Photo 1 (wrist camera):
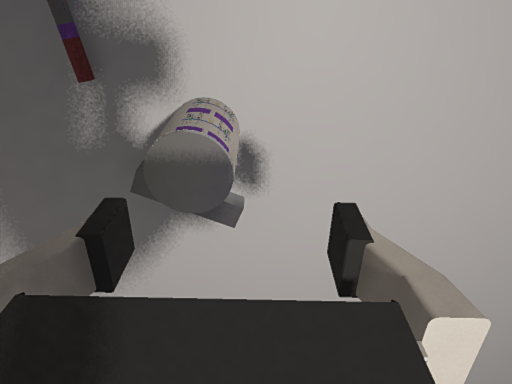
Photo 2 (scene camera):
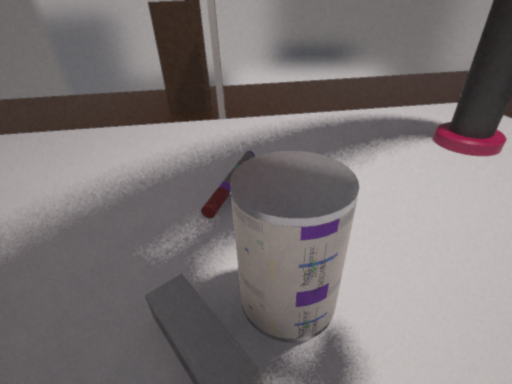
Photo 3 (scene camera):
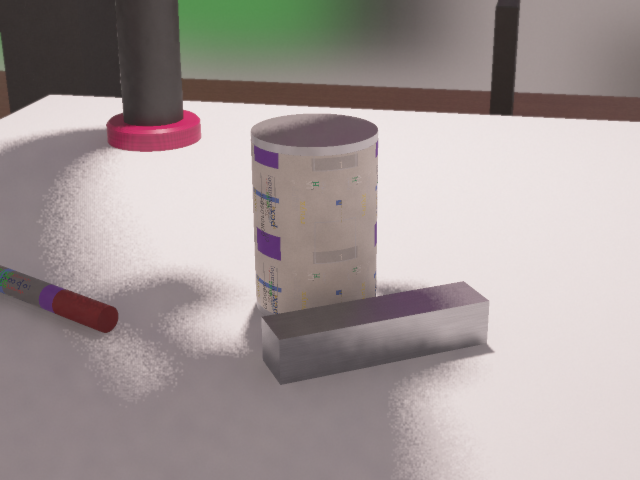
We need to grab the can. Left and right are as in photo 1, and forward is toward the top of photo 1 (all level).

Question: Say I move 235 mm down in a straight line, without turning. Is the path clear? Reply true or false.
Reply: false
